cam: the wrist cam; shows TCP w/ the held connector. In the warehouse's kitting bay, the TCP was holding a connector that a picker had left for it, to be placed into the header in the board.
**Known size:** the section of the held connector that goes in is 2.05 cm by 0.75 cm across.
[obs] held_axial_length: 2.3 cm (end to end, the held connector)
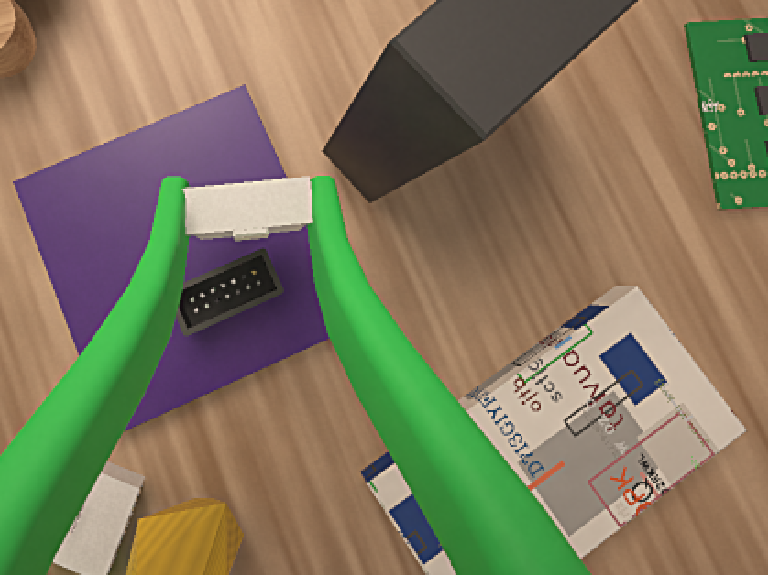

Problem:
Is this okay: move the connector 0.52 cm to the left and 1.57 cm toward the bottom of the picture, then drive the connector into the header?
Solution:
Not yet. Twist the connector 18.1 degrees anticlockwise, as seen from its tail end. Then make that move, and push it straight in.
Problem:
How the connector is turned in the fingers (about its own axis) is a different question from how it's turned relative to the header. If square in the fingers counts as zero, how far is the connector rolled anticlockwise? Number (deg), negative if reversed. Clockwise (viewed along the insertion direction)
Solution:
5.1
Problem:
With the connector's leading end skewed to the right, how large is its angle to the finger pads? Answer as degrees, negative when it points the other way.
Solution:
0.1
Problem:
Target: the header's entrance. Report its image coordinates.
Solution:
(225, 291)
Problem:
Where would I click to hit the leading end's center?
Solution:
(248, 217)
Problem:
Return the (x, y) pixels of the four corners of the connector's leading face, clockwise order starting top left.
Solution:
(198, 204), (295, 194), (299, 230), (201, 239)
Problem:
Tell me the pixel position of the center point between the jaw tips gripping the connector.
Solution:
(248, 198)
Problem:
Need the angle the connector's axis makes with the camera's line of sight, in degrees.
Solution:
5.1 degrees
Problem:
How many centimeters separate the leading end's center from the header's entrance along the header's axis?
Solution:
Hard to tell when looking along the axis: roughly 0.00 to 1.00 cm. A side view would settle it.
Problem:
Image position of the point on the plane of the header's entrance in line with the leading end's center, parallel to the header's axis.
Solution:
(248, 220)
